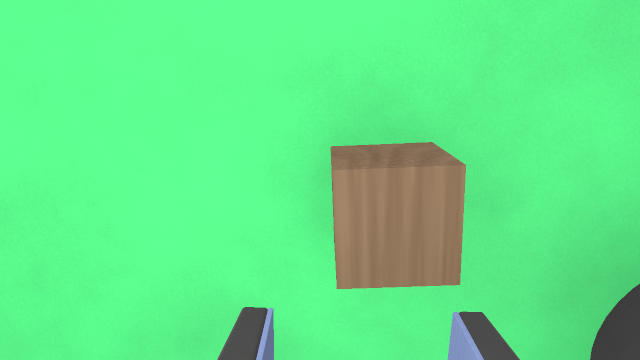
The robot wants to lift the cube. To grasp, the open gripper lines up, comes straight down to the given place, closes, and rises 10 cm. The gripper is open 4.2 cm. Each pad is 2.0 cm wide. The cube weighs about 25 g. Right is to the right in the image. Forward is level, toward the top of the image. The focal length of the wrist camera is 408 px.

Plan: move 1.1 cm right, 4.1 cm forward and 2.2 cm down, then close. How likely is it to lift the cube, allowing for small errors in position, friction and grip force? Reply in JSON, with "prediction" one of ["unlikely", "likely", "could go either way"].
{"prediction": "could go either way"}

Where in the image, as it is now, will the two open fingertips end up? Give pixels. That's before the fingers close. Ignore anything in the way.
[320, 158] and [478, 161]

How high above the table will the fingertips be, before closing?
3.3 cm
